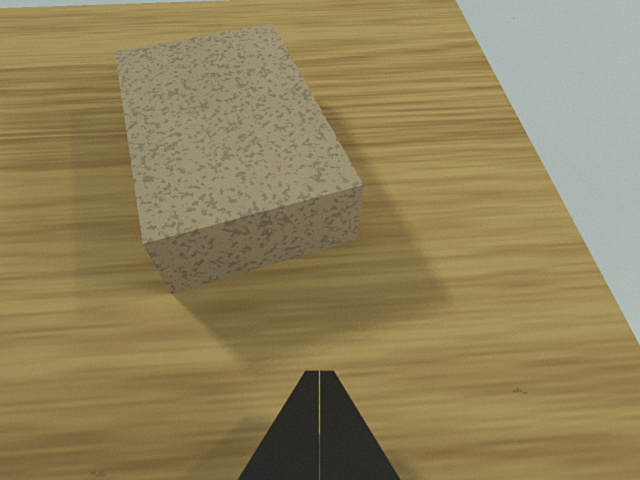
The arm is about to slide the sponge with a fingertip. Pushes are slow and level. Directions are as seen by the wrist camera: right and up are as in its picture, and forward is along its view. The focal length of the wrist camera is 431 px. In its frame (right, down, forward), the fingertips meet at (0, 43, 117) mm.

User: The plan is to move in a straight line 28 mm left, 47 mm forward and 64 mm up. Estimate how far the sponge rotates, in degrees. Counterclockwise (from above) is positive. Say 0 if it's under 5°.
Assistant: 0
